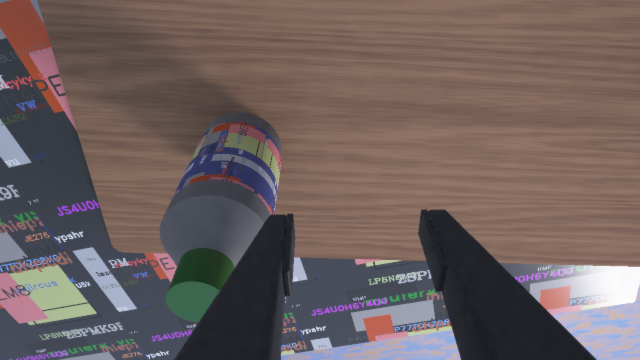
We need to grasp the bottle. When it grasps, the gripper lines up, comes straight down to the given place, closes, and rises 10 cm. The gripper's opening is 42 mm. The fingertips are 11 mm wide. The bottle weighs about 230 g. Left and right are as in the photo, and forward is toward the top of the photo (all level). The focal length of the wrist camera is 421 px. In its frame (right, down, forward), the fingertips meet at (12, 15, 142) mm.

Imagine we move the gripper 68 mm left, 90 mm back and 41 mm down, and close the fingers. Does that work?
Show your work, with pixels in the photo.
Open fingertips: (176, 305) and (255, 303)
Their height above the table: 123 mm
Way in: clear.
Between the pads: nothing. They close 7 mm to the side of it.
Answer: No
